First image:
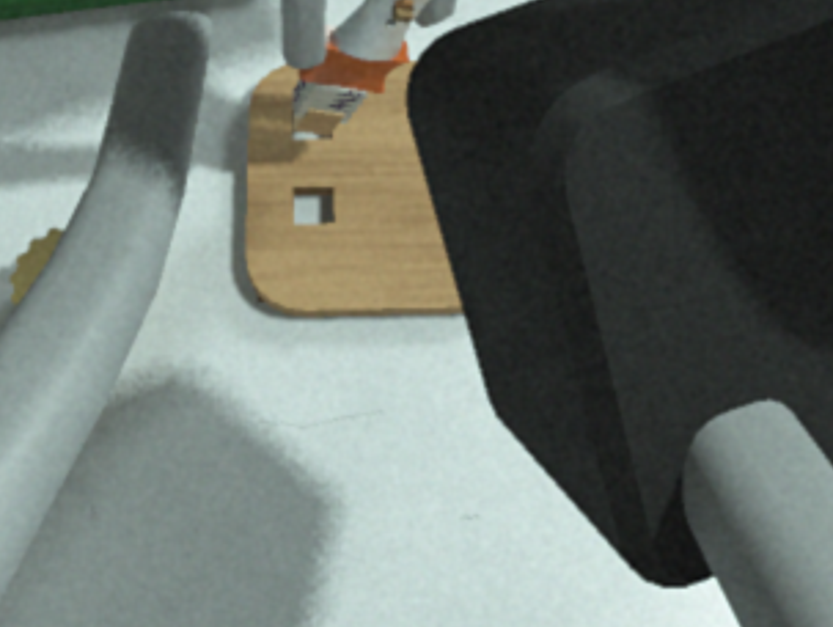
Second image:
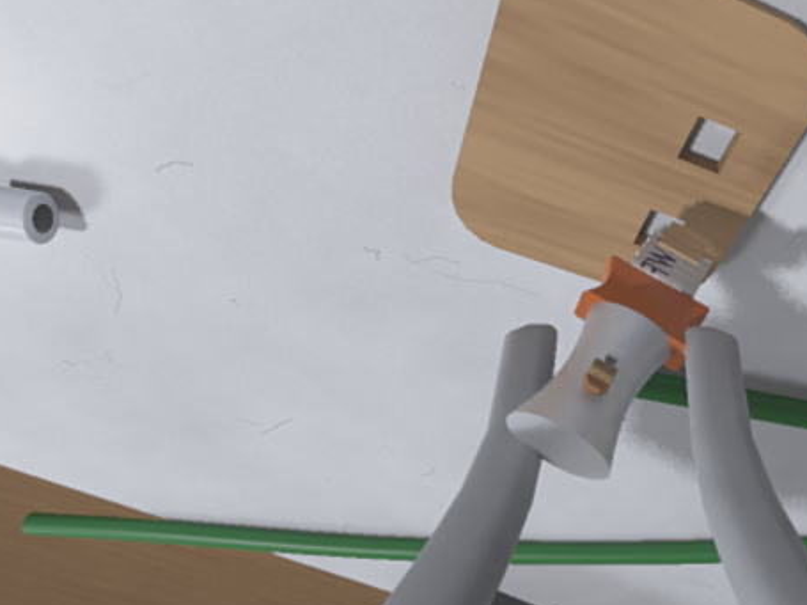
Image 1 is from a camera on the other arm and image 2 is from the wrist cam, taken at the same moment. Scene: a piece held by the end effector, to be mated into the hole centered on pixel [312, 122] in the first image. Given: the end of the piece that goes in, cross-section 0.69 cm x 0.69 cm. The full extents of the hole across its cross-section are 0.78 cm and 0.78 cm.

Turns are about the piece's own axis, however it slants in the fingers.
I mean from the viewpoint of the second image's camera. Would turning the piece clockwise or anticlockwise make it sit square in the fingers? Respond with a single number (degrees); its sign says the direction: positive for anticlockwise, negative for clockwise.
20.9
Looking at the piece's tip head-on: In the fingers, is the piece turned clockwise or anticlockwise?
Anticlockwise
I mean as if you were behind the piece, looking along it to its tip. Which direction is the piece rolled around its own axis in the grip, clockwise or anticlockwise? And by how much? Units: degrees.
20.9 degrees clockwise
